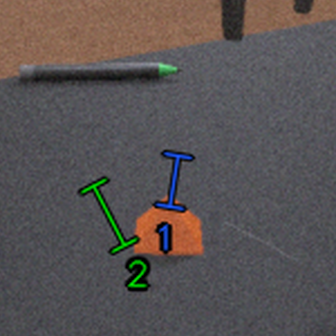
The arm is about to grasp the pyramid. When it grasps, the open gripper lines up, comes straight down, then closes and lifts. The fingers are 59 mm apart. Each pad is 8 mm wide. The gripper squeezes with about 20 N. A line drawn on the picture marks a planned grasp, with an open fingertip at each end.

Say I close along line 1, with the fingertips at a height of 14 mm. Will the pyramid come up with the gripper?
No.
